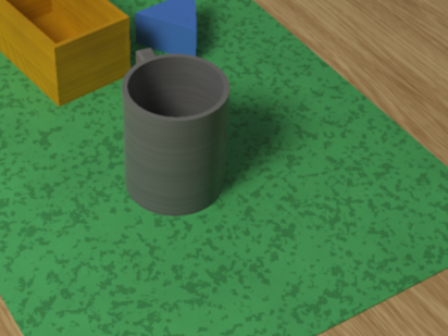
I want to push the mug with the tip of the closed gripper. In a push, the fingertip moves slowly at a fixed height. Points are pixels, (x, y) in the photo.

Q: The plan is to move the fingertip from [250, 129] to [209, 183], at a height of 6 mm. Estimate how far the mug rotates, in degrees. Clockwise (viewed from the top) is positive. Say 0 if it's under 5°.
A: 26
